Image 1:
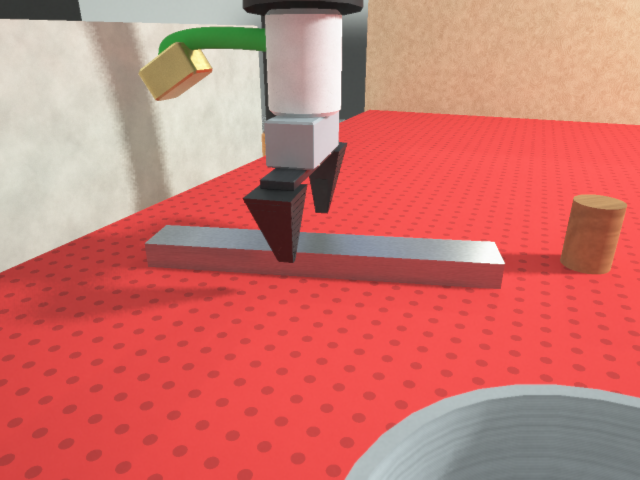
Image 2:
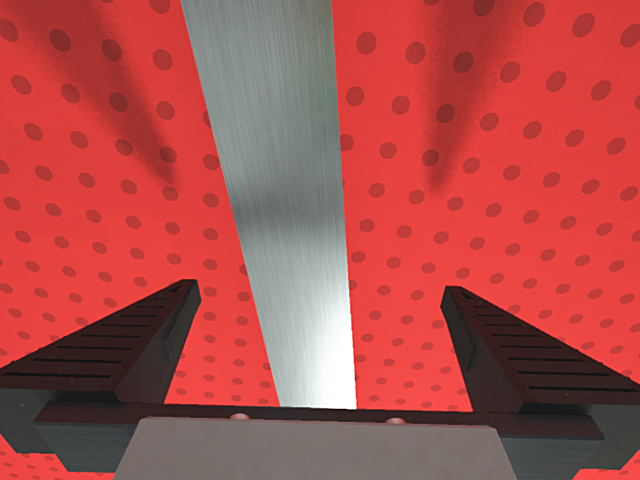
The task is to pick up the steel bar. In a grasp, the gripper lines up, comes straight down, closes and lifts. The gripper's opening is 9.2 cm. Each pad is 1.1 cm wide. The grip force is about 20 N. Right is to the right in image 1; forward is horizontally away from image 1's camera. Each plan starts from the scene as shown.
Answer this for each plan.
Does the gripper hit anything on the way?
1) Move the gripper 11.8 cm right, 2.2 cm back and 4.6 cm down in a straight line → Yes.
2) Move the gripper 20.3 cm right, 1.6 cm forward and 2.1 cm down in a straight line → Yes.
